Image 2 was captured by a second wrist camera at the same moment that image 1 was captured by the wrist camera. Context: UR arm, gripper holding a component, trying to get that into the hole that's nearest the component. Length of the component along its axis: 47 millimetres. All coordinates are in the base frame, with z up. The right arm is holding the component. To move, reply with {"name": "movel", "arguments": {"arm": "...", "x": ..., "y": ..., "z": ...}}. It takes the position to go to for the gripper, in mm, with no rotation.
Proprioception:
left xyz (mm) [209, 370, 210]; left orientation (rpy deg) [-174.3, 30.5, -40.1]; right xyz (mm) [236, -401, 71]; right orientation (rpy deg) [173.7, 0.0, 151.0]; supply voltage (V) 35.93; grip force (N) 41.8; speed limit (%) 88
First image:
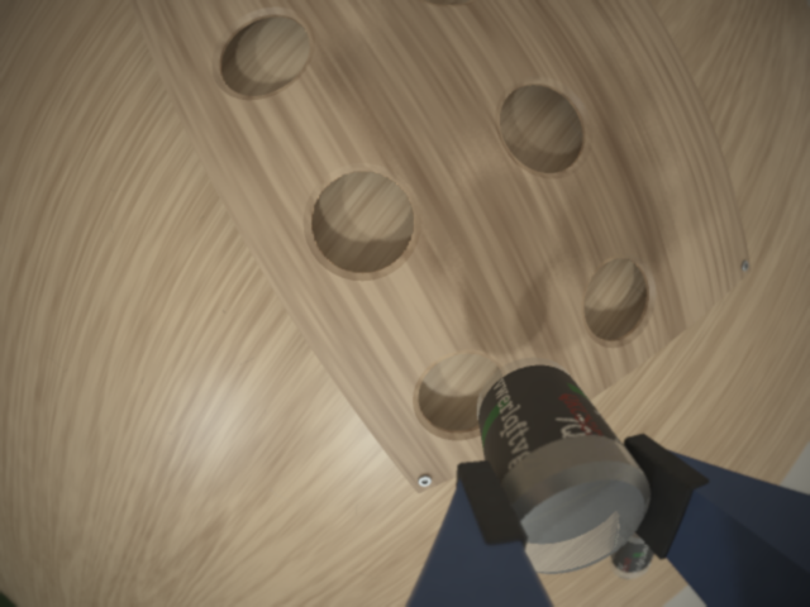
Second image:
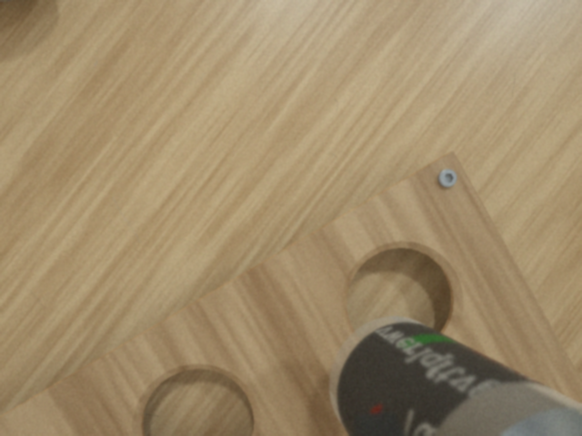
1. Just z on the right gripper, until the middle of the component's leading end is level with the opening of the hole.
{"name": "movel", "arguments": {"arm": "right", "x": 236, "y": -401, "z": 47}}

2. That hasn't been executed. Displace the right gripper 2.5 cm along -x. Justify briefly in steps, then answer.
Now at [236, -401, 71]
Move by [-25, 0, 0]
x: 236 - 25 = 211
y: -401 + 0 = -401
z: 71 + 0 = 71
Answer: {"name": "movel", "arguments": {"arm": "right", "x": 211, "y": -401, "z": 71}}
